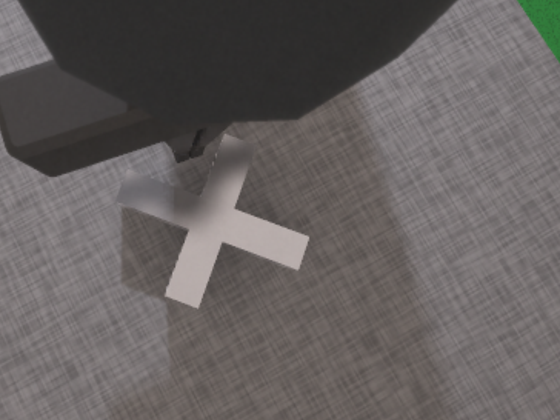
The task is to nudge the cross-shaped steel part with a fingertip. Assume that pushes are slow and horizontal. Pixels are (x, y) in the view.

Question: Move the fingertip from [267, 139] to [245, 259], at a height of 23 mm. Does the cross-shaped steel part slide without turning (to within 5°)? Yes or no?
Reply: No
